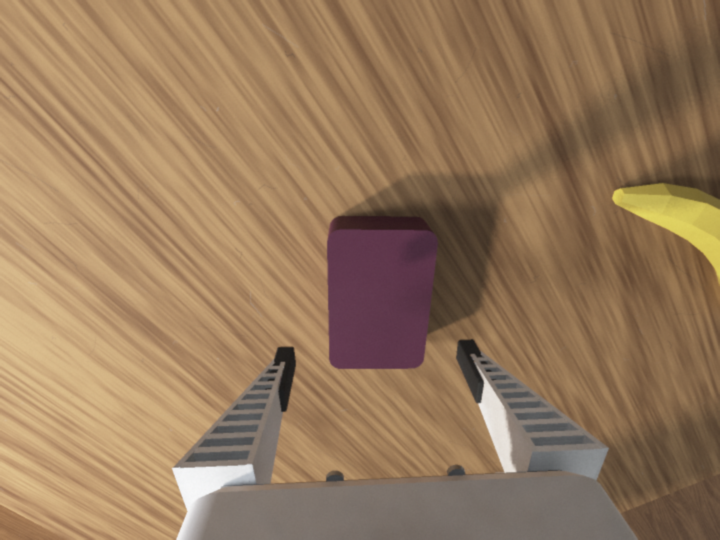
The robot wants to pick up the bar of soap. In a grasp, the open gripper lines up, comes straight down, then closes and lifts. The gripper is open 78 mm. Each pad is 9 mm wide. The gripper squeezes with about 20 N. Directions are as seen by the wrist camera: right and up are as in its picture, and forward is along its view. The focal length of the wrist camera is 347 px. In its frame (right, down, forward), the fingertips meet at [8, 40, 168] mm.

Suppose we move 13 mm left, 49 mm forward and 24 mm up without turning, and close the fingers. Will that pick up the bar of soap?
No

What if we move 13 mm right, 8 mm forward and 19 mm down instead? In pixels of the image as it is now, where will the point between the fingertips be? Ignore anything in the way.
[402, 386]

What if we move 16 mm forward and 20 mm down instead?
[374, 382]

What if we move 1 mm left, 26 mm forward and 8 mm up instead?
[371, 326]
